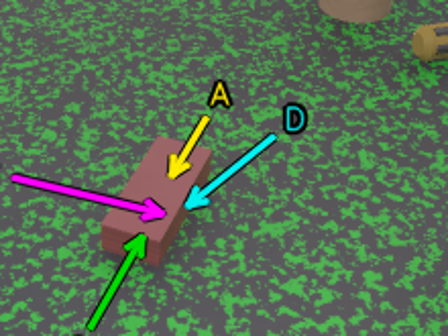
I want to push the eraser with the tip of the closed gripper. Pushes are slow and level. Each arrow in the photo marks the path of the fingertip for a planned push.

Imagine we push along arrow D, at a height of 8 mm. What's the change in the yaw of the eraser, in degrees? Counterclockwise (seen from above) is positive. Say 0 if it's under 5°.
0
